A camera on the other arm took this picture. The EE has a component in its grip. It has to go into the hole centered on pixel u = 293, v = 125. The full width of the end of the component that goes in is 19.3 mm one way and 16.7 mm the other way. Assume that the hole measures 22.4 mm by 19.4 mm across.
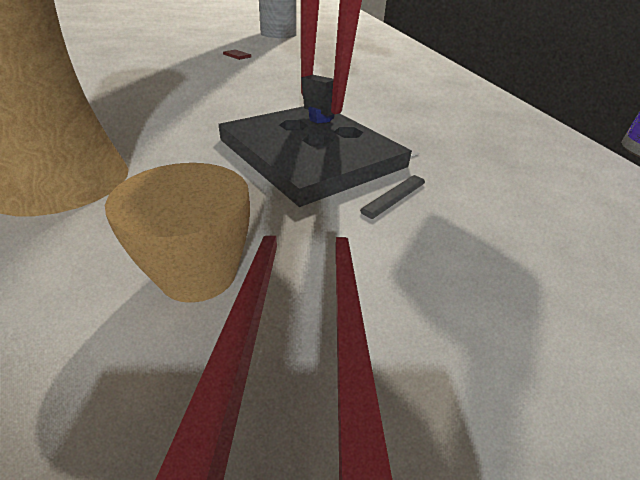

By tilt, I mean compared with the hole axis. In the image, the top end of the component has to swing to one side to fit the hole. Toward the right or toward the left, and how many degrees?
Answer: Toward the right, 7°
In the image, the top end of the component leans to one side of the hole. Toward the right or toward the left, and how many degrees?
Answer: Toward the left, 7°
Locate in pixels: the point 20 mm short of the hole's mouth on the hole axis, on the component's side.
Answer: [293, 98]
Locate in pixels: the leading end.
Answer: [322, 119]
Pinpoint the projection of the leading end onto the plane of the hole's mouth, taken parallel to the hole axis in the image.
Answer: [321, 121]
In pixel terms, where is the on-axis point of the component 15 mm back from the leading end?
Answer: [320, 99]
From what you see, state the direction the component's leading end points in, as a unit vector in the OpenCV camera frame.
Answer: [0.07, 0.82, 0.57]
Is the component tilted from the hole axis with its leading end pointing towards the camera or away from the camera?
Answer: Towards
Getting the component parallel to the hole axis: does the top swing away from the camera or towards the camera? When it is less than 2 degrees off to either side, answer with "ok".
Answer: Towards
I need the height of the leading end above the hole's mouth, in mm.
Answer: 1.9
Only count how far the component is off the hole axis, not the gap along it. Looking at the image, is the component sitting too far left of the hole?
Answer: No
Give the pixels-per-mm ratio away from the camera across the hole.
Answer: 0.5
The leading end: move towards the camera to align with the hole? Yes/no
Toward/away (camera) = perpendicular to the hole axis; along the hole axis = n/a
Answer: Yes
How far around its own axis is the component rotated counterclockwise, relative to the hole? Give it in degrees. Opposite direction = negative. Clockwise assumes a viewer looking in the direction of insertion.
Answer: 1
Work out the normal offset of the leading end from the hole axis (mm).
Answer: 23.1
